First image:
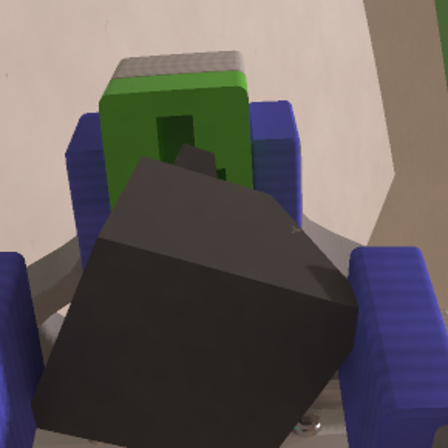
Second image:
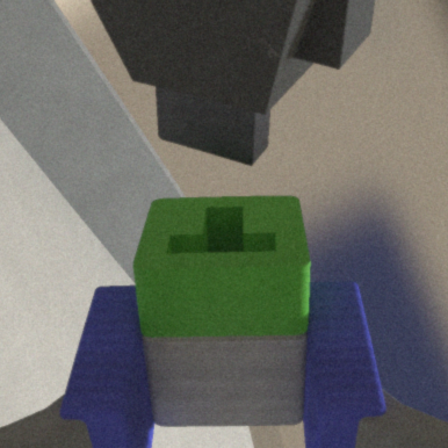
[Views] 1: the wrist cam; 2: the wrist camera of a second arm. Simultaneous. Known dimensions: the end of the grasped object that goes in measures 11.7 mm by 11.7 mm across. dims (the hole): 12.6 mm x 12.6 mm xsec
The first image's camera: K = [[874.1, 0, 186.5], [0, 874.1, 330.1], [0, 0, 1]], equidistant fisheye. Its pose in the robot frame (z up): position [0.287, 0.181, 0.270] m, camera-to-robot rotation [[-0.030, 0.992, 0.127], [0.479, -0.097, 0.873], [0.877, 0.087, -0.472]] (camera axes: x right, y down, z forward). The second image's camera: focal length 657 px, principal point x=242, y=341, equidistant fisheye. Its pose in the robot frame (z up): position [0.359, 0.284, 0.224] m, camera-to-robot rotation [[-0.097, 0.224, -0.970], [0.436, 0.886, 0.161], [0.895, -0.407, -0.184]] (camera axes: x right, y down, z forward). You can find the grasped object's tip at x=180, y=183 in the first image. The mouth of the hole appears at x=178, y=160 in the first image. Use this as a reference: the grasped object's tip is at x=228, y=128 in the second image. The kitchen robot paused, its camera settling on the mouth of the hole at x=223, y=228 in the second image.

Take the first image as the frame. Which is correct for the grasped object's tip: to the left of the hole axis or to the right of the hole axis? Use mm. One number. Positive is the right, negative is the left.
0.8
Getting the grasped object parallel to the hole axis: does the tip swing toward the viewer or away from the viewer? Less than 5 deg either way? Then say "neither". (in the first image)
away
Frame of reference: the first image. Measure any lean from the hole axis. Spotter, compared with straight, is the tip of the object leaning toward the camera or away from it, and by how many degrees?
Toward the camera, 15°
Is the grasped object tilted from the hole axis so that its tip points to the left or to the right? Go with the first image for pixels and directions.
left
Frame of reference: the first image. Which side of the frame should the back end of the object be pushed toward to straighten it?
Left
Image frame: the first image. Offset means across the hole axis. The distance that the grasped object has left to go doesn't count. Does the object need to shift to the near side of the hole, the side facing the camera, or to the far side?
far
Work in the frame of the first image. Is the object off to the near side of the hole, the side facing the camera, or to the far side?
near
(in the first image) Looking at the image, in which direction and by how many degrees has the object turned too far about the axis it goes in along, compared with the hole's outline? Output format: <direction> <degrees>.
clockwise 26
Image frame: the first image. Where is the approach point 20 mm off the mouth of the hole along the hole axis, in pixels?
x=169, y=217
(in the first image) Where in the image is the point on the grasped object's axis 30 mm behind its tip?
x=190, y=369
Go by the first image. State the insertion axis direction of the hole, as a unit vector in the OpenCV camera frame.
[0.04, -0.50, 0.87]
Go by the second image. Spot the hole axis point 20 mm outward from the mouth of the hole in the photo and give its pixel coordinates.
x=216, y=65
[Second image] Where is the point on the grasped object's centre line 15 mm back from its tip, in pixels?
x=231, y=8
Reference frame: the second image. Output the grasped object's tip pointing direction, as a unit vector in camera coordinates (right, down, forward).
[-0.03, 0.62, 0.78]
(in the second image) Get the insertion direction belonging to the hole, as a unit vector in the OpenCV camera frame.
[0.02, 0.81, 0.58]
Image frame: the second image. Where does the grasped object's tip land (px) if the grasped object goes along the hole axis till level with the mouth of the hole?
x=231, y=223
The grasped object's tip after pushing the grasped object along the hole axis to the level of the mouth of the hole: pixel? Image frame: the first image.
x=184, y=152
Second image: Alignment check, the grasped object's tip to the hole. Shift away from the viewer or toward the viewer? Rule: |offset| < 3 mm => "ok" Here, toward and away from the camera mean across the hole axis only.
ok
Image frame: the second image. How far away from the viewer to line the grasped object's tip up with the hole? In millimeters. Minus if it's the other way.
-1.1
